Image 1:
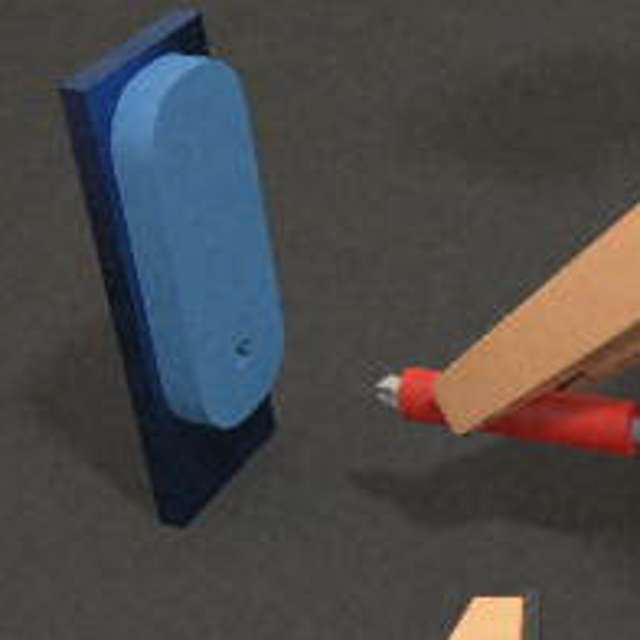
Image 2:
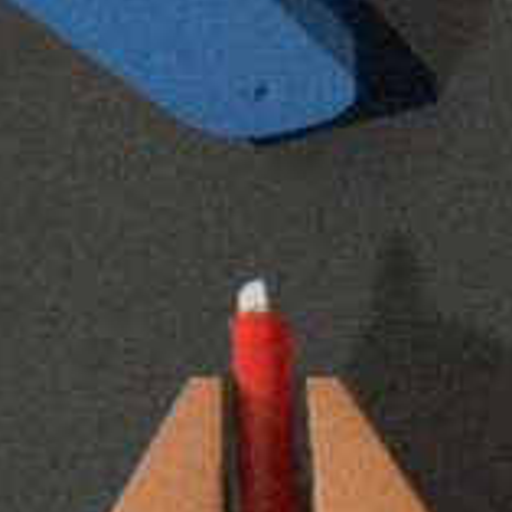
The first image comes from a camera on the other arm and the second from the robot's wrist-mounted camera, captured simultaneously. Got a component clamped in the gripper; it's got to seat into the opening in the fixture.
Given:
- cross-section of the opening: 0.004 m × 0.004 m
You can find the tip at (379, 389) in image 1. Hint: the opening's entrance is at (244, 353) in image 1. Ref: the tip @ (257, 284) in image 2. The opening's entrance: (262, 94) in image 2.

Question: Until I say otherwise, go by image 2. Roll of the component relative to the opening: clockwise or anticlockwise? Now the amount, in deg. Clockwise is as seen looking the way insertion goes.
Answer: Unclear from this view: probably between 13° clockwise and 22° anticlockwise. A closer look or another angle would help.
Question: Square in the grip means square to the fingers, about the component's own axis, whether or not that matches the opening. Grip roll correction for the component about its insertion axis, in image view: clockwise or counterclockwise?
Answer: clockwise
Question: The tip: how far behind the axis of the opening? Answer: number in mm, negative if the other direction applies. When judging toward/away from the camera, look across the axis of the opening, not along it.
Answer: +1.4
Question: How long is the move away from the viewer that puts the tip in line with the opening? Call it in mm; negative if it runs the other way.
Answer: -1.4
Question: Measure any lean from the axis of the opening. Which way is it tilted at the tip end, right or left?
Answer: left
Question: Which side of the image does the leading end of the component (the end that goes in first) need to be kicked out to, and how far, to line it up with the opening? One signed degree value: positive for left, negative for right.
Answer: -2°
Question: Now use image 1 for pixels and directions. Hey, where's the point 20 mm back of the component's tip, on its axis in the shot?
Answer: (495, 407)
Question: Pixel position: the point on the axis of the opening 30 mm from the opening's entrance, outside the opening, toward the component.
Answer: (406, 385)
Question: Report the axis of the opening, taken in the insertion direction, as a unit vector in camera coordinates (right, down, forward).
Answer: [-0.92, -0.18, 0.34]
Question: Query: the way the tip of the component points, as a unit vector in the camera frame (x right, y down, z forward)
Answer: [-0.94, -0.15, 0.32]
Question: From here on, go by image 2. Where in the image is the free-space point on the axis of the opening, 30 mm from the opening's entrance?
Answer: (264, 315)
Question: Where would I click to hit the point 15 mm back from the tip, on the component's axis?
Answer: (262, 402)
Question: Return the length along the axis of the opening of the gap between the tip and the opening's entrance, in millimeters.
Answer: 25.6 mm
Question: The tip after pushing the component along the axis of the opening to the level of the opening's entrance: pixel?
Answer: (256, 99)
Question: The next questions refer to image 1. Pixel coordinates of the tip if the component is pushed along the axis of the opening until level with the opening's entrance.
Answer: (240, 361)
